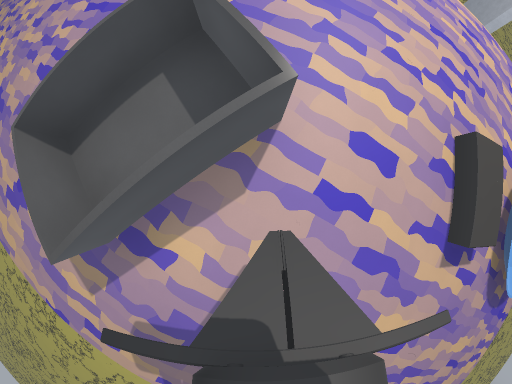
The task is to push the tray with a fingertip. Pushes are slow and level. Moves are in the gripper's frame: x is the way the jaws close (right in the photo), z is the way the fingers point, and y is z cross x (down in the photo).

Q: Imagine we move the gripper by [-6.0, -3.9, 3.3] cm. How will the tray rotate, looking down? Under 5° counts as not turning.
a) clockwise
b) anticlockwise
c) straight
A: c
